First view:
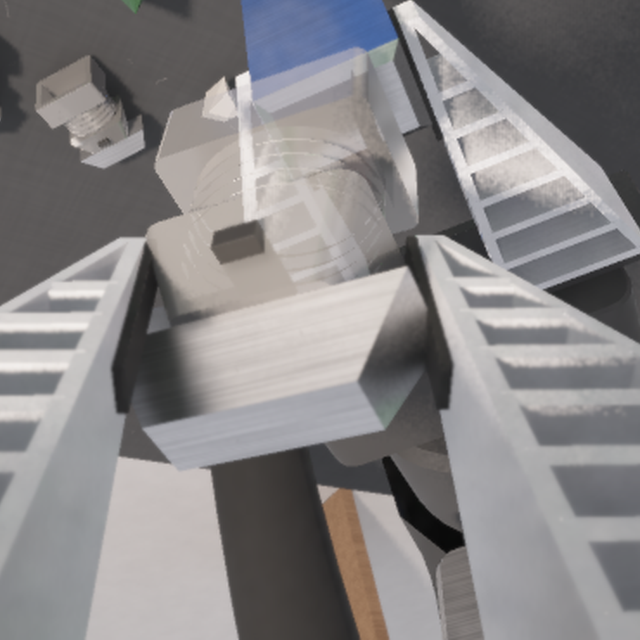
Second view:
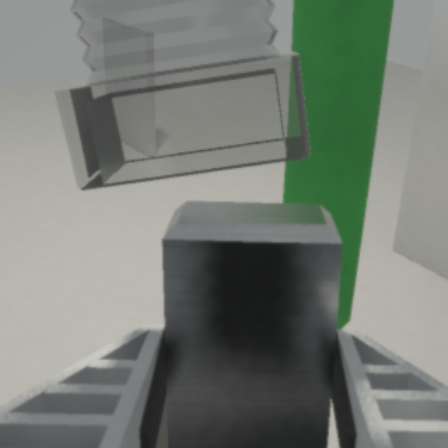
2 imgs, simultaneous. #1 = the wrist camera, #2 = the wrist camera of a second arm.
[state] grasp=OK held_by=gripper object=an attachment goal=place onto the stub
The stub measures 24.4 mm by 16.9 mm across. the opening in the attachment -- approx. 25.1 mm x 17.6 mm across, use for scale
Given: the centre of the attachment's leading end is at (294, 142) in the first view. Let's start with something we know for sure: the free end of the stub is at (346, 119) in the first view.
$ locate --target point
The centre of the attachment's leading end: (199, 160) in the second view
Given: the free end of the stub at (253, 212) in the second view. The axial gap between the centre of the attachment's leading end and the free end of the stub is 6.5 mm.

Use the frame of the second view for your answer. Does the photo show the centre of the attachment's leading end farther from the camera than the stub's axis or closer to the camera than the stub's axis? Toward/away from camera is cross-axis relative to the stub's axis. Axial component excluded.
Farther
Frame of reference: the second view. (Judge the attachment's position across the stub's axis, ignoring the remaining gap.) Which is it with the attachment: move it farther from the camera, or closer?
Move it closer to the camera, 4.2 mm.
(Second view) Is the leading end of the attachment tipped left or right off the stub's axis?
Right
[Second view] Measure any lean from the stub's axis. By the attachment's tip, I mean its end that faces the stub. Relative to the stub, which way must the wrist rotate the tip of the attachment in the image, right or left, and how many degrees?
Left, 10 degrees
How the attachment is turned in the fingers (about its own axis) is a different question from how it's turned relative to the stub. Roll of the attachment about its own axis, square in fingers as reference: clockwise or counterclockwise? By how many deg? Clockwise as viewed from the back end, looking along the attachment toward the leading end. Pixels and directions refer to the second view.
Counterclockwise, 23 deg
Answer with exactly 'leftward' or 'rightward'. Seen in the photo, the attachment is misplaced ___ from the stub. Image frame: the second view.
leftward
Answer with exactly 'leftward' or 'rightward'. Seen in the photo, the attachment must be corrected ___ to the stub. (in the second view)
rightward
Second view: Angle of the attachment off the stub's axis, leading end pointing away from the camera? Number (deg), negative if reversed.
-1
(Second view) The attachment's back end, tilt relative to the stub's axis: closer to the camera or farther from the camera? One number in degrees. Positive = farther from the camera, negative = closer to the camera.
1
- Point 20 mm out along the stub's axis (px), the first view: (365, 192)
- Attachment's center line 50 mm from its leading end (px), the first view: (264, 410)
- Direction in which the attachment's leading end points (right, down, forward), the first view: [0.06, -0.65, 0.76]
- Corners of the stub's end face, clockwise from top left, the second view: (186, 200), (319, 204), (327, 225), (177, 221)
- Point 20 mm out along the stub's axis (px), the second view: (256, 64)
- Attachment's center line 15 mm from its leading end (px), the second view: (180, 51)
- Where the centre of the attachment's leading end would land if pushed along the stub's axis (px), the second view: (200, 204)
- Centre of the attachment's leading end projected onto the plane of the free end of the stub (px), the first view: (290, 120)
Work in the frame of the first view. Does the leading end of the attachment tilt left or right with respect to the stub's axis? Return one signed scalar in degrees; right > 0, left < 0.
9
